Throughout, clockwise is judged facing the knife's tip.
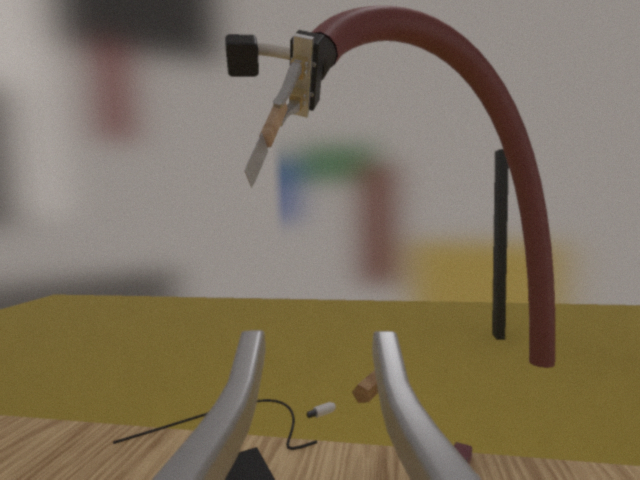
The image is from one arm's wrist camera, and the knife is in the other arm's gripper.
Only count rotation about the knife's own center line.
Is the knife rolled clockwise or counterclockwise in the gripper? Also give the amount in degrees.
Counterclockwise, 16 degrees
